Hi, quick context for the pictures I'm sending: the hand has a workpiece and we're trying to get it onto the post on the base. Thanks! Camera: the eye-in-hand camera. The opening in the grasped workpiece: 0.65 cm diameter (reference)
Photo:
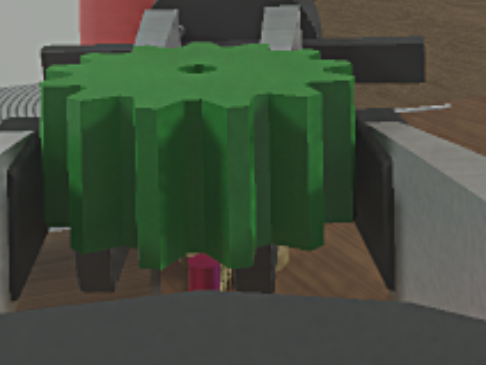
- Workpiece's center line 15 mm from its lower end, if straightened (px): (198, 104)
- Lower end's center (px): (200, 198)
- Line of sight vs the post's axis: 66°
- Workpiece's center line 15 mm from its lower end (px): (198, 104)
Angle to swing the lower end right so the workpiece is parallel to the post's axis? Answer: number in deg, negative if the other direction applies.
0
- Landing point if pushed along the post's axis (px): (202, 272)
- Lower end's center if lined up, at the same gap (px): (202, 189)
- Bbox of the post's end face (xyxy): [188, 253, 220, 268]
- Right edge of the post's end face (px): (220, 260)
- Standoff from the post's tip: 11.6 mm
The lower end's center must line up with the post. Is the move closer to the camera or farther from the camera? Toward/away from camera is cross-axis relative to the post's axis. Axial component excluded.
Farther
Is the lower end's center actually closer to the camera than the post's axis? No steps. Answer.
Yes
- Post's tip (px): (204, 260)
